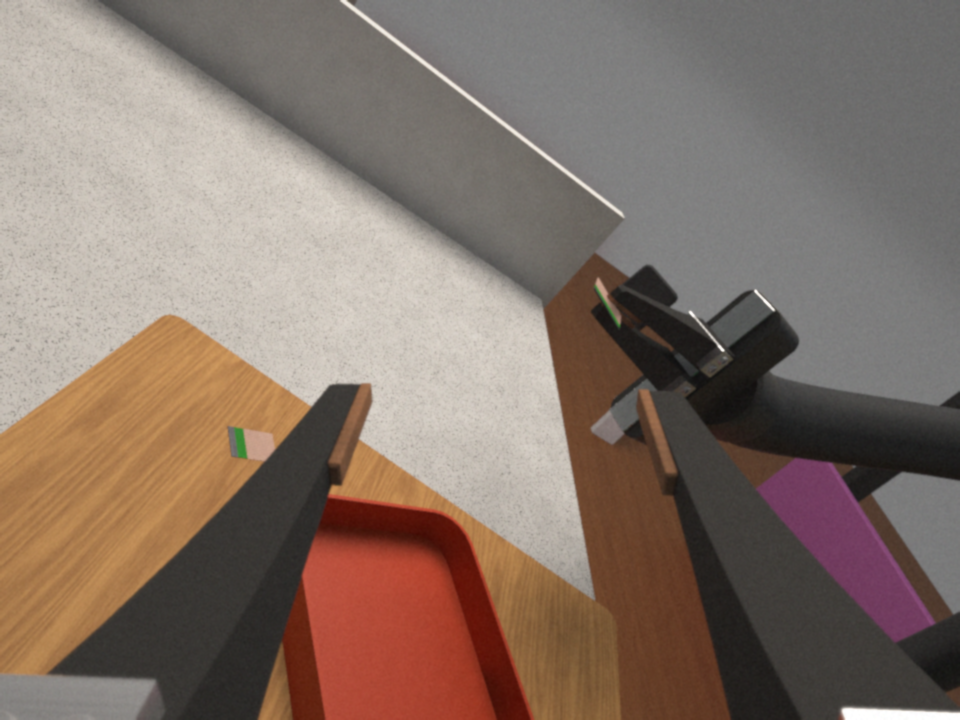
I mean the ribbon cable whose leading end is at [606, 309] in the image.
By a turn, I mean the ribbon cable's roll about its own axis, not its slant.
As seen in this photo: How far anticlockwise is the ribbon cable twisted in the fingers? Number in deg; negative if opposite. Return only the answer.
-12
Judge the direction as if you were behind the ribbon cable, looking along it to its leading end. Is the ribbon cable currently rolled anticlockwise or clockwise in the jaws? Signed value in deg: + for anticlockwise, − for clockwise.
+12
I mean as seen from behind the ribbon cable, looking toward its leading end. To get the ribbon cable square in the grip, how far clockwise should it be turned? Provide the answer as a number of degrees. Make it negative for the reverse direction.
+12
